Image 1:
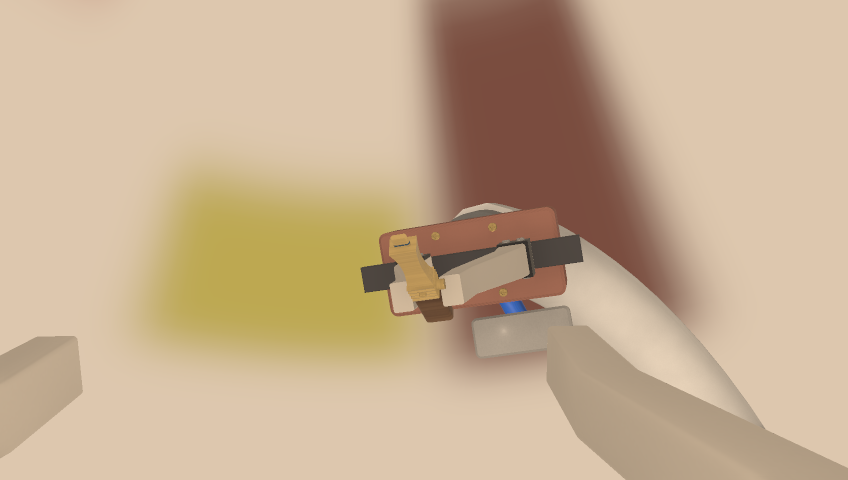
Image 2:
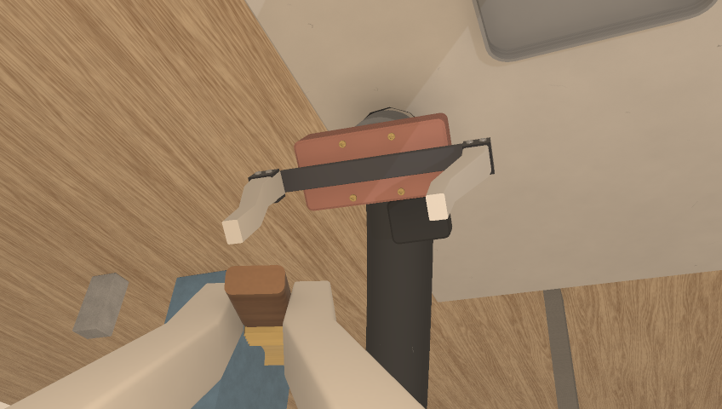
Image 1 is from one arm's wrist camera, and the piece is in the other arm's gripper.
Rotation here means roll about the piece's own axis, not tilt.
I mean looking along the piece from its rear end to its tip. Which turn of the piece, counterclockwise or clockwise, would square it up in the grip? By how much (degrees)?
0.0°
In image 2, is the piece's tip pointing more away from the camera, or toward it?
away
